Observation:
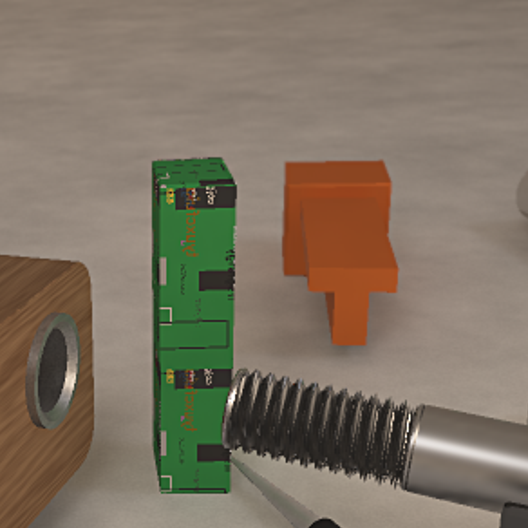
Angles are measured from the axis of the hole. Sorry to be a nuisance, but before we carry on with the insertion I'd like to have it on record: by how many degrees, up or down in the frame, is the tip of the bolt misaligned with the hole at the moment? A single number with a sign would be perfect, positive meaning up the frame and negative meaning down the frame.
+4°

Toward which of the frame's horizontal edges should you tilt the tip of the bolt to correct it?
Toward the bottom edge

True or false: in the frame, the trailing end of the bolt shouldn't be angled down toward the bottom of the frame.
True

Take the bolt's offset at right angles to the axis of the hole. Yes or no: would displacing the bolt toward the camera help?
No

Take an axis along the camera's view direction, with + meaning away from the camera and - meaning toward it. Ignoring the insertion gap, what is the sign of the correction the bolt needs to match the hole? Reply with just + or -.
+

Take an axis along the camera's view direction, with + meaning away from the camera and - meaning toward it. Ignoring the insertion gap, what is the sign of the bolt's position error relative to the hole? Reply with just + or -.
-

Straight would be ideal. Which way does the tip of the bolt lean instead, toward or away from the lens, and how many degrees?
Toward the lens, 3°

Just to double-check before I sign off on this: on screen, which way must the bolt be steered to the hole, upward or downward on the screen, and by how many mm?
Upward, 2.7 mm

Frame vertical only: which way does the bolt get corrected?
Toward the top
